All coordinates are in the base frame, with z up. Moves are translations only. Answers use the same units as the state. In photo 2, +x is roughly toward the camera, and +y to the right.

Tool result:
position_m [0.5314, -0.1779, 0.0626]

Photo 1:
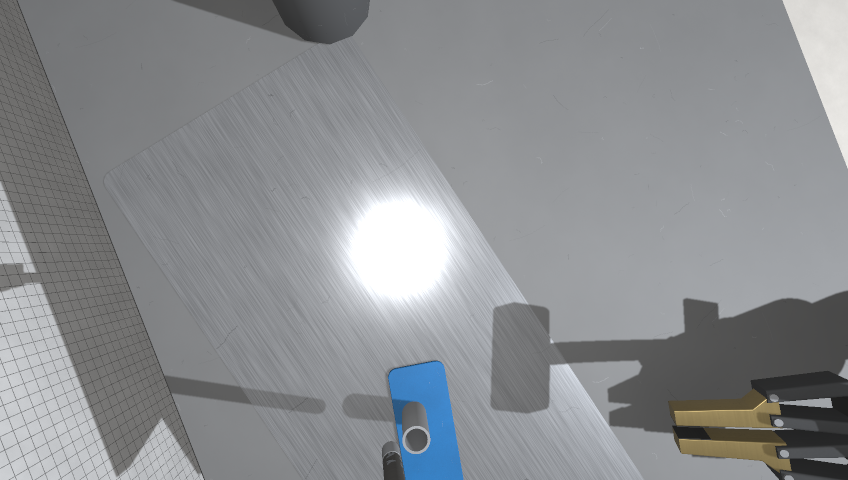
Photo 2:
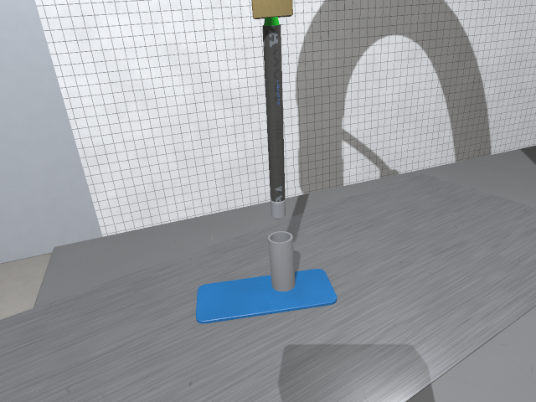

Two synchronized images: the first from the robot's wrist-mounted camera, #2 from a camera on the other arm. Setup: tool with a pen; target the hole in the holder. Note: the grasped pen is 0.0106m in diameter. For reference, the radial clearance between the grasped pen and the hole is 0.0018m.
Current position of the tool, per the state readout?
[0.5314, -0.1779, 0.0626]

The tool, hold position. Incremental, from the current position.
[0.0000, 0.0000, 0.0000]
